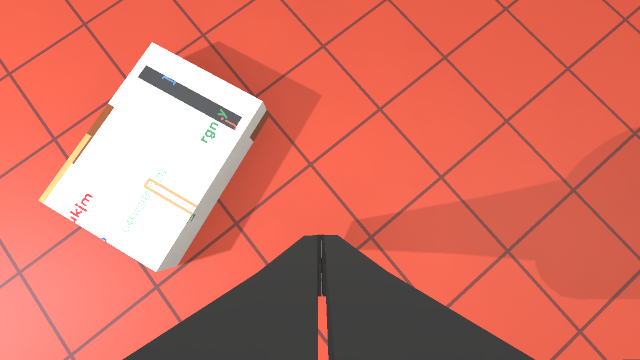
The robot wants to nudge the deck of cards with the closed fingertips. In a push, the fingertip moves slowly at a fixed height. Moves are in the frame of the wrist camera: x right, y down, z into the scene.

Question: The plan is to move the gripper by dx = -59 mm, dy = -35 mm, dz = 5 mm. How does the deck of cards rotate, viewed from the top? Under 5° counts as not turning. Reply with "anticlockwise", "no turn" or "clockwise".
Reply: no turn
